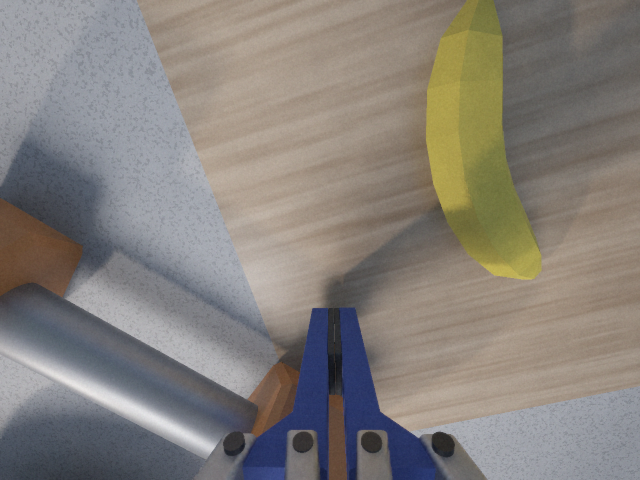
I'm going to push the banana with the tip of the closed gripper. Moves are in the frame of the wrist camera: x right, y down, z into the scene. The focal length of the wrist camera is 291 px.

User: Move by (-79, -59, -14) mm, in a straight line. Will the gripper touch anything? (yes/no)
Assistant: no

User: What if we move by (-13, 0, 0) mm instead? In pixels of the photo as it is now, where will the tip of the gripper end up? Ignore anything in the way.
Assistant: (305, 325)

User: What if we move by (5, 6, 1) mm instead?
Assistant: (345, 338)
